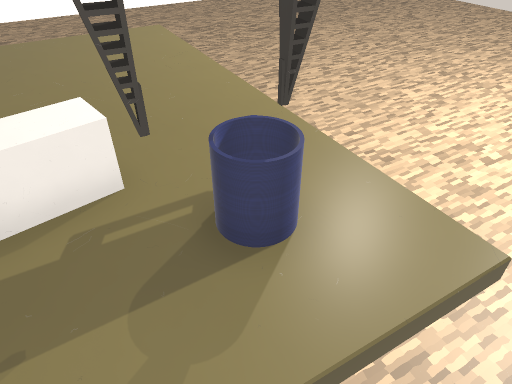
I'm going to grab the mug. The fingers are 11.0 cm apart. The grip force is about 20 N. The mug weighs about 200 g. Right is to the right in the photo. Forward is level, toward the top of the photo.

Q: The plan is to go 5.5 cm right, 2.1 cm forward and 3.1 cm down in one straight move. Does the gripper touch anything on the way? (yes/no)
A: yes
